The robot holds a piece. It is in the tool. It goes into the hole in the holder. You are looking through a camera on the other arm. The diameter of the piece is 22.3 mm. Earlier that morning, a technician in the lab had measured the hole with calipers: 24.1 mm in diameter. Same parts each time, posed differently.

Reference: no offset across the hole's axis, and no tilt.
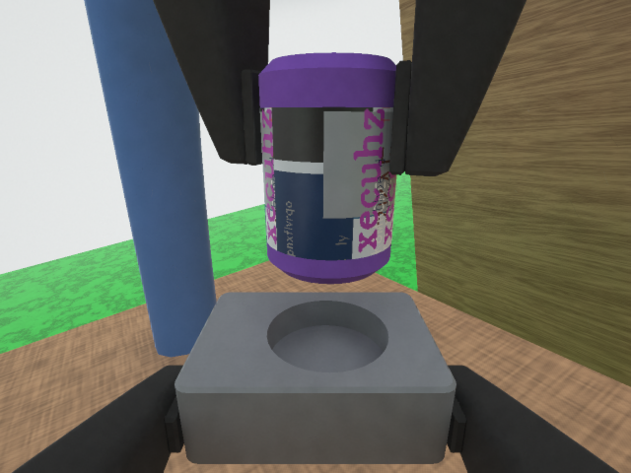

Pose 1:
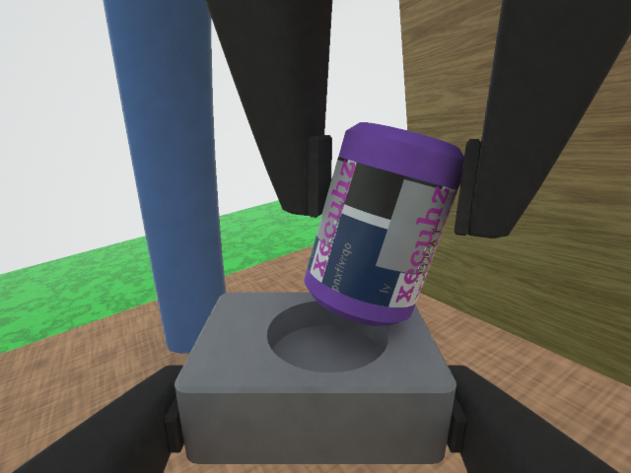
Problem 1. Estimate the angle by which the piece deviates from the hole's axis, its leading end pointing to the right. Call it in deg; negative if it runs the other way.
-15

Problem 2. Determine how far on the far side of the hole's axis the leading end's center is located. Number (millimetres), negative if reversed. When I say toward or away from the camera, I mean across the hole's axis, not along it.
+3

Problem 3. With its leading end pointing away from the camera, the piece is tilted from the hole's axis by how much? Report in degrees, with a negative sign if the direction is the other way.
-6
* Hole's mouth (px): (327, 330)
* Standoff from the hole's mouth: 5 mm

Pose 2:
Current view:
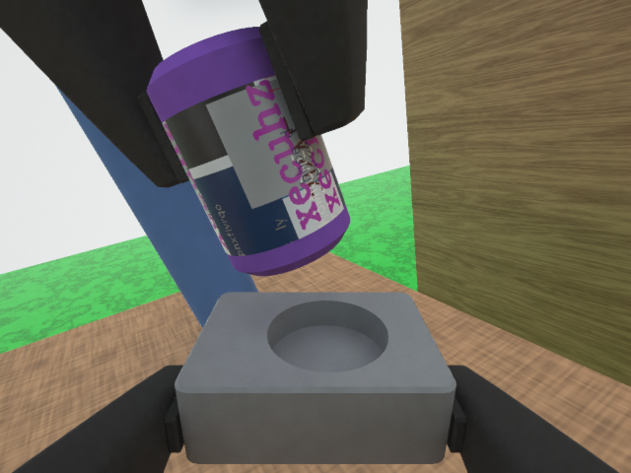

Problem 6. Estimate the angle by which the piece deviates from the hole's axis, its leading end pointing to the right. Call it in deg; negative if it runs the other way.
+20

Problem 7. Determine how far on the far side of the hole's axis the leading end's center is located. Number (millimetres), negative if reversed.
-1

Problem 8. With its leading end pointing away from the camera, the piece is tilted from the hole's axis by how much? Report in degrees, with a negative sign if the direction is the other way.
0
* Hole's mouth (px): (327, 330)
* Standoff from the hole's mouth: 18 mm

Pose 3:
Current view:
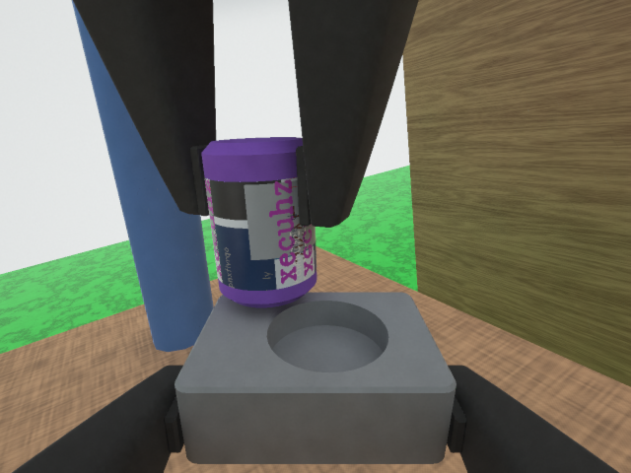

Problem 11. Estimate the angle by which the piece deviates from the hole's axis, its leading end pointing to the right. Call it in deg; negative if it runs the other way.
+2

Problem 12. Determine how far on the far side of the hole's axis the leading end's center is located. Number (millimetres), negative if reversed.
+14

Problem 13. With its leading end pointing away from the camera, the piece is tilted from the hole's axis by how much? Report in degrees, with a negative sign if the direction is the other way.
-1
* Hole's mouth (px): (327, 330)
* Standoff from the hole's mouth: 3 mm

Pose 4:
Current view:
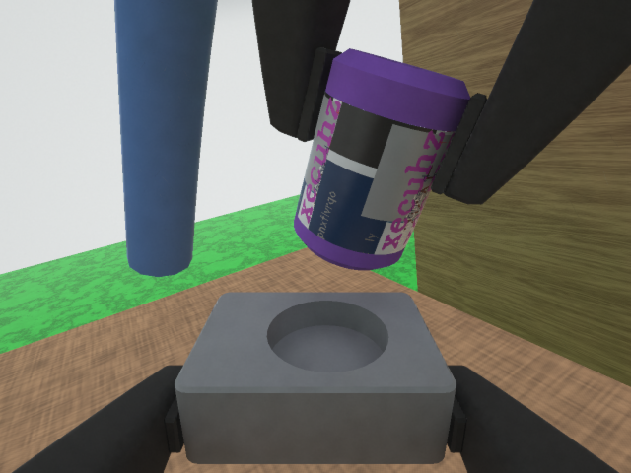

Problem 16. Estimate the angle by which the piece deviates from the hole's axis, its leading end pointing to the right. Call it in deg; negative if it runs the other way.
-15

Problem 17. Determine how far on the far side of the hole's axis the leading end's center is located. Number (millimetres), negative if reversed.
+7

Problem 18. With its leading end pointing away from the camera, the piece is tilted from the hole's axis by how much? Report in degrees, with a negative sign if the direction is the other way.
+10
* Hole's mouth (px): (327, 330)
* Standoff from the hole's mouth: 16 mm

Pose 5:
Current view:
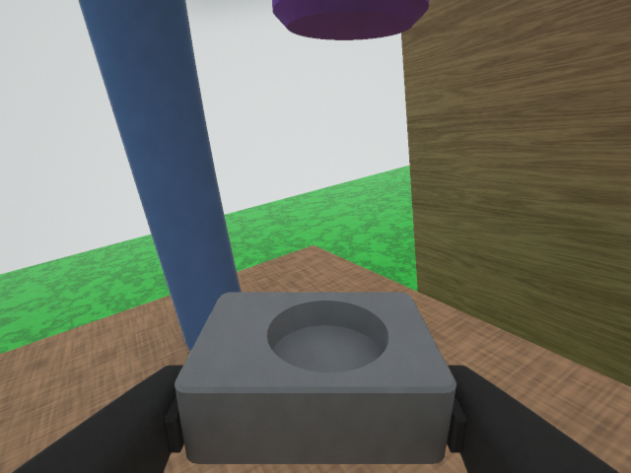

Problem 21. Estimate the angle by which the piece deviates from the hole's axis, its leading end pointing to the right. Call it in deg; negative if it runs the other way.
0

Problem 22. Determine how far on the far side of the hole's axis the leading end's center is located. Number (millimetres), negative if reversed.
-1

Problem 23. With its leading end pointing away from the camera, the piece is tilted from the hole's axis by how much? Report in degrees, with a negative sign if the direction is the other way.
0
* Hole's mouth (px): (327, 330)
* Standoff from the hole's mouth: 53 mm
